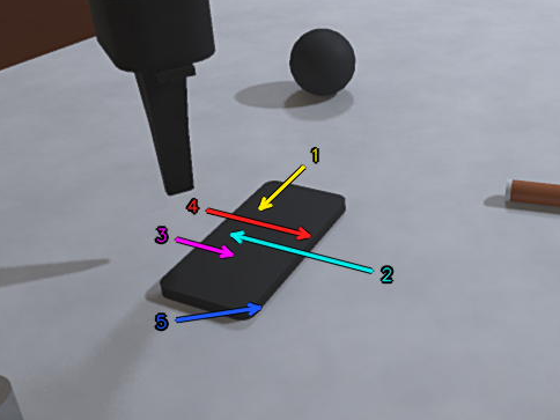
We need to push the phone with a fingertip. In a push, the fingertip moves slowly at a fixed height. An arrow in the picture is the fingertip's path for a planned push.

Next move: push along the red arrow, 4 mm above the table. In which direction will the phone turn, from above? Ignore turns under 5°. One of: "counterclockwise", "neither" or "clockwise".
clockwise
